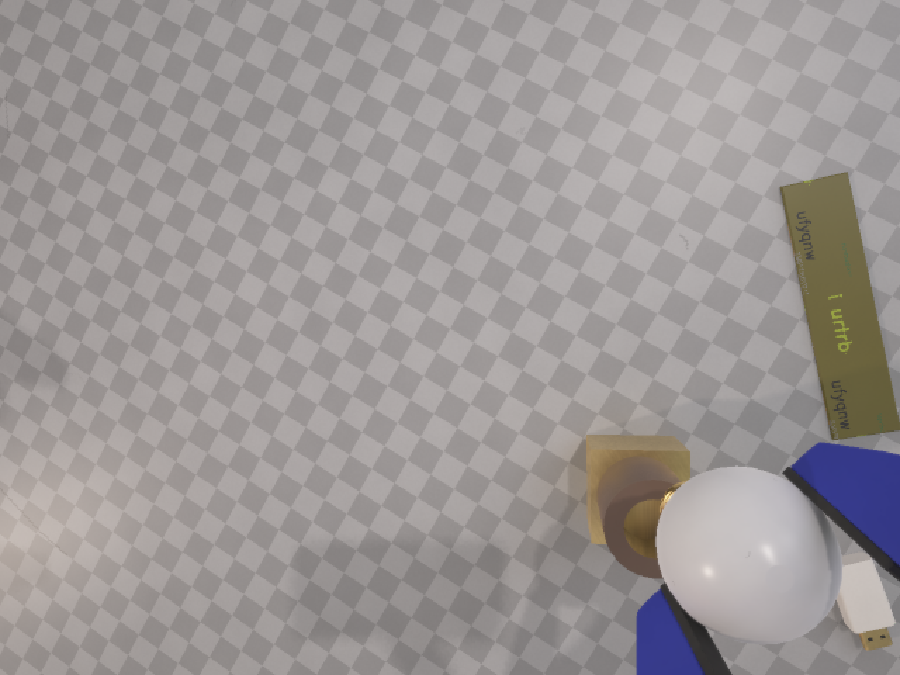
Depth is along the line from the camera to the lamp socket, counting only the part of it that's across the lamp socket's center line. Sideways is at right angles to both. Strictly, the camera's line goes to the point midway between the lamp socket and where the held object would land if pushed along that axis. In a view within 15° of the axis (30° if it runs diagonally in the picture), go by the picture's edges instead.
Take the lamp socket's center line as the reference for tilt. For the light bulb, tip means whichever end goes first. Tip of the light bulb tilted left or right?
Left

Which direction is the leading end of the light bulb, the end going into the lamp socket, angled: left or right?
left

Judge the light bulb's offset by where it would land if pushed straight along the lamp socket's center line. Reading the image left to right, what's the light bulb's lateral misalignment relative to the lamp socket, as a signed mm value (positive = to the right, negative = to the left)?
+9.3 mm

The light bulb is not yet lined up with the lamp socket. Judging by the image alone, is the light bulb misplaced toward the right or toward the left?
Toward the right

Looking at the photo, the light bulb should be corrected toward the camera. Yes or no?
No

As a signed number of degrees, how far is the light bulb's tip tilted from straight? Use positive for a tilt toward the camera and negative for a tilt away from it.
-2°
